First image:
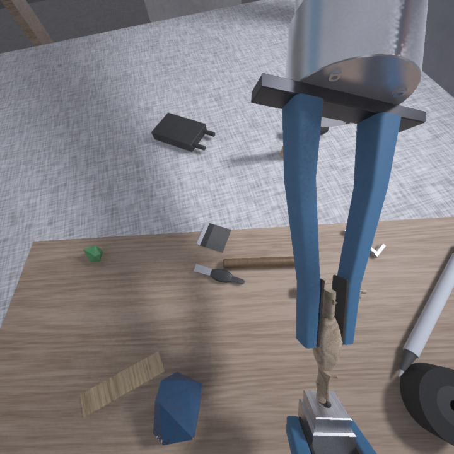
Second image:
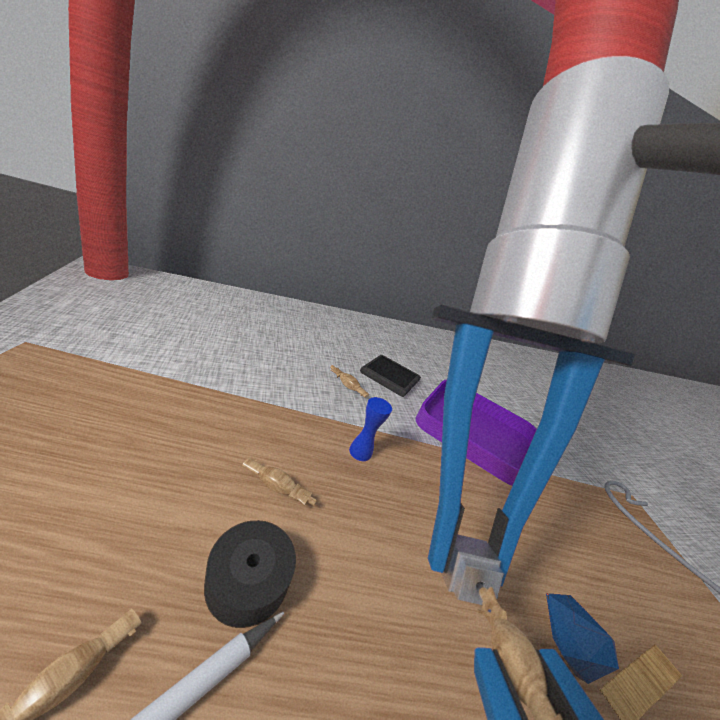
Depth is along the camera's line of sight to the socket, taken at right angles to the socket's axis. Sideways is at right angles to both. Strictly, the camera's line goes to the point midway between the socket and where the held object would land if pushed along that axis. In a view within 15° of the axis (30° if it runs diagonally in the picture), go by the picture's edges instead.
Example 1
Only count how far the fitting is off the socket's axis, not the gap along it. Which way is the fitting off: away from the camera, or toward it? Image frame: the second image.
away
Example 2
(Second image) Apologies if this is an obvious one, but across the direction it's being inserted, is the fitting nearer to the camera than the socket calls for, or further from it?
further
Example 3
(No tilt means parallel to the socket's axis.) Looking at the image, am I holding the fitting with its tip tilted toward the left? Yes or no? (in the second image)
No
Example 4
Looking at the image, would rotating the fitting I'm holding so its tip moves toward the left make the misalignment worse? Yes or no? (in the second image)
No
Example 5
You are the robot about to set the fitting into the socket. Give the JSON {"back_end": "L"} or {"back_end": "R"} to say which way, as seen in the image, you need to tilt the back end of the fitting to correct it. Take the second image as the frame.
{"back_end": "R"}
